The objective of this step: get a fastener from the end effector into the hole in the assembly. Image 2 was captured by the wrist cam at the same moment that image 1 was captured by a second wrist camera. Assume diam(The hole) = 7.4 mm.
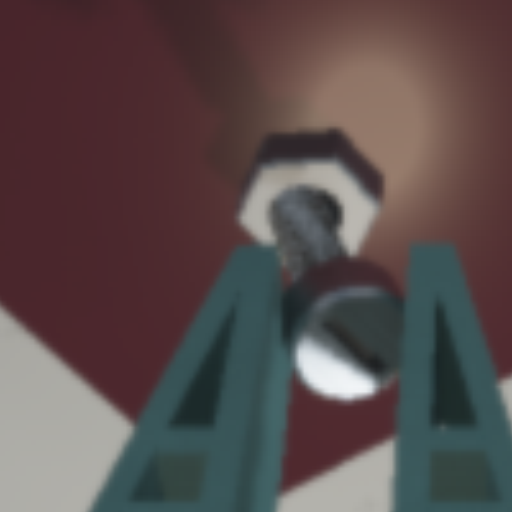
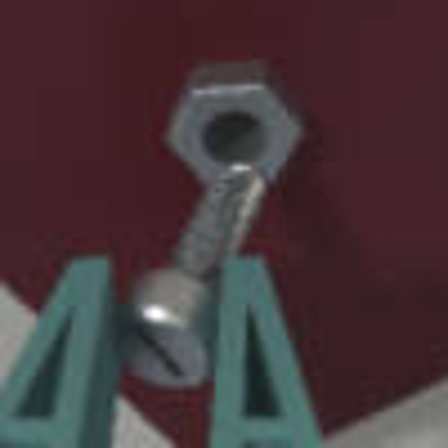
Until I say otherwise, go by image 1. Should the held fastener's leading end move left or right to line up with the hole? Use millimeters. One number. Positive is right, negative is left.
+1.2
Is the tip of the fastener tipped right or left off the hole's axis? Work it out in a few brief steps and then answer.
Tip at (295, 210)
20 mm back along its center line: (340, 313)
If it were straight, that would be at (277, 344)
The difference has a component of 58.5 px right
At about 11.13 px/mm, that's 58.5 / 11.13 = 5.3 mm
Its back end leans asin(5.3 / 20) = 15° that way, so its tip points left
Final answer: left
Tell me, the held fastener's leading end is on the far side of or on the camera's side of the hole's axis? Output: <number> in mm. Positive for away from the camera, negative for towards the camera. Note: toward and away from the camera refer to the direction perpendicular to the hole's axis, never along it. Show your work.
Image 1: tip at (295, 210), hole at (307, 214)
Image 2: tip at (240, 182), hole at (235, 138)
Let g be the gap along the axis, d the offset away from image 1's camera, and s the offset to the right in image 1
s ≈ -1.2 mm
In image 1 it looks -0.3 mm out along the axis: 0.61 g + 0.79 d = -0.3
In image 2 it looks 4.8 mm out along the axis: 0.56 g - 0.83 d - 0.08 s = 4.8
Solving: g = 3.7 mm, d = -3.2 mm
Final answer: -3.2
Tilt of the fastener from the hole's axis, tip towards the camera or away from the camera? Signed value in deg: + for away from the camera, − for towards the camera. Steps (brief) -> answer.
Tip at (295, 210)
20 mm back along its center line: (340, 313)
If it were straight, that would be at (277, 344)
The difference has a component of 30.5 px towards the camera
At about 8.43 px/mm, that's 30.5 / 8.43 = 3.6 mm
Its back end leans asin(3.6 / 20) = 10° that way, so its tip points away from the camera
Final answer: +10
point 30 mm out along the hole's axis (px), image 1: (281, 418)
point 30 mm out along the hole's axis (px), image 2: (224, 312)
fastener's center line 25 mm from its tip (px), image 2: (161, 347)
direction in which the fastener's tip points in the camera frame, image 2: [0.28, -0.78, 0.55]
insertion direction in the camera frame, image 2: [-0.01, -0.73, 0.68]
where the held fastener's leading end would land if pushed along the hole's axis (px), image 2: (241, 163)
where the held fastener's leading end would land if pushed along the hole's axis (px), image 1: (299, 188)
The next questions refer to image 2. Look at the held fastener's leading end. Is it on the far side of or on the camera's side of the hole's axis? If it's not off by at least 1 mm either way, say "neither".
far side
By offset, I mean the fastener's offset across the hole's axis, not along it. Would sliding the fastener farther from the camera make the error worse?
Yes
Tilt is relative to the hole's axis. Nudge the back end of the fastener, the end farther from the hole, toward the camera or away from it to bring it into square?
Toward the camera
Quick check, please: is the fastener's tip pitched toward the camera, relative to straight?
Yes
